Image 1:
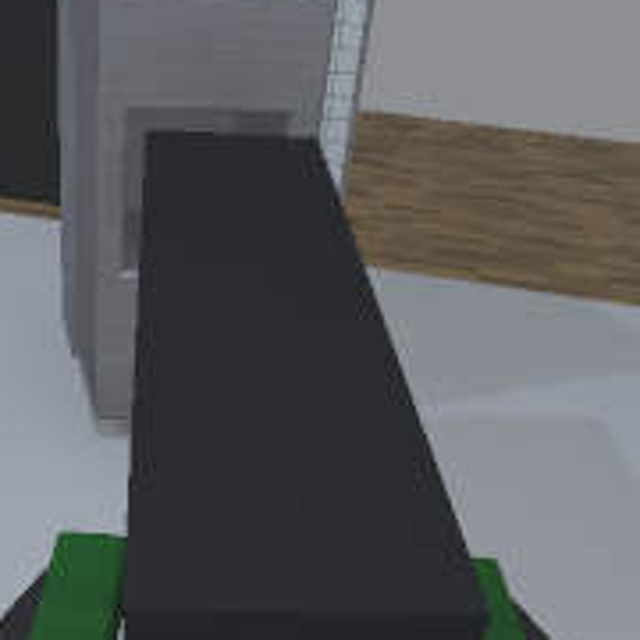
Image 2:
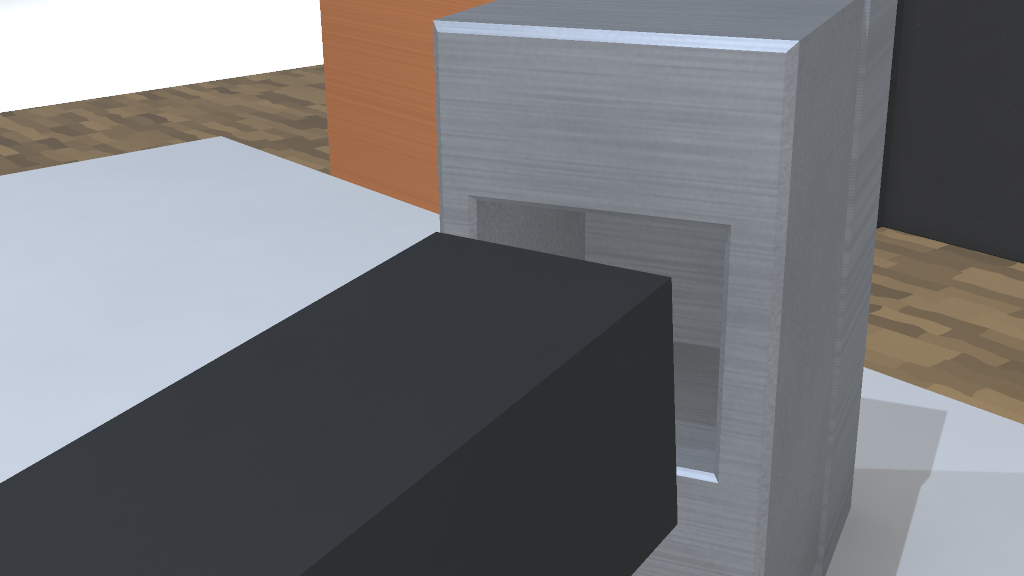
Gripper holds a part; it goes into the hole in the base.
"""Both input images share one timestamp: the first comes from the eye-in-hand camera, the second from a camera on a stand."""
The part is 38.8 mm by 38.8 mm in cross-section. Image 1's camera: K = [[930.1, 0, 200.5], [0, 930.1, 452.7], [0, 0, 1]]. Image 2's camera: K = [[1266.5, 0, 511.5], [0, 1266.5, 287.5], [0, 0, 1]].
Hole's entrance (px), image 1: x=205, y=195
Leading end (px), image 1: x=225, y=214
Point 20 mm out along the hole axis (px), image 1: x=224, y=222
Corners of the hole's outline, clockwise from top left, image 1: x=128, y=111, x=291, y=114, x=273, y=270, x=124, y=272
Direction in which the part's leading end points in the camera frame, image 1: [-0.03, -0.62, 0.78]
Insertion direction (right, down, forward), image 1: [-0.22, -0.54, 0.81]
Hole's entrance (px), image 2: x=592, y=338
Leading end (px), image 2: x=555, y=375
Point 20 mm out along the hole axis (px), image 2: x=544, y=388
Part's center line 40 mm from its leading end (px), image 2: x=379, y=517
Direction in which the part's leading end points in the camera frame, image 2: [0.56, -0.38, 0.73]
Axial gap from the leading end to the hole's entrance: 17.6 mm
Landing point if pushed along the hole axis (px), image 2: x=597, y=333
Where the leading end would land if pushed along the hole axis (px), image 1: x=208, y=191
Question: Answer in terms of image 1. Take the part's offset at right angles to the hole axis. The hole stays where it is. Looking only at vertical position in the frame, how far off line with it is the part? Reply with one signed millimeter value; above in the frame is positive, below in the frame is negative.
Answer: +1.0 mm
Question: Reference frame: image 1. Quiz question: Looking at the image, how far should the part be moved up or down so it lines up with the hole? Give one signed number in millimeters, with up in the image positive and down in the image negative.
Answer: -1.0 mm
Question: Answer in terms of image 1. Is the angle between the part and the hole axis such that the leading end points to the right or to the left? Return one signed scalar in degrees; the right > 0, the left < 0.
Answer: 11
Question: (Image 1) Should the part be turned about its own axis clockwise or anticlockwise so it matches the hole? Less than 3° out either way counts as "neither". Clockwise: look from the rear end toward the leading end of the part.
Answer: neither
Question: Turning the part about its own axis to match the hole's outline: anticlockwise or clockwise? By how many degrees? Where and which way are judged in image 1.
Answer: Clockwise, 1°
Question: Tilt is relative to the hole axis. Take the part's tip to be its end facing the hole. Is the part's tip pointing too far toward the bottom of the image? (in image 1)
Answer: No
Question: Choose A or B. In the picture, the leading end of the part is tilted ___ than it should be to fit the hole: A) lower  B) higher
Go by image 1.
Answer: B
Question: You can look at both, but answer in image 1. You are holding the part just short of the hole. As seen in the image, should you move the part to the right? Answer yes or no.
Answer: No
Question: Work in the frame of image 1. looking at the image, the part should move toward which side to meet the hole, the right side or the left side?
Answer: the left side
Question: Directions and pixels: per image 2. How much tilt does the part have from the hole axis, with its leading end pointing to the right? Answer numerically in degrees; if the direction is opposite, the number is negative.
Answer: 10
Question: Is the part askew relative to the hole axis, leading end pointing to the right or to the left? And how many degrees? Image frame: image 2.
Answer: Right, 10°
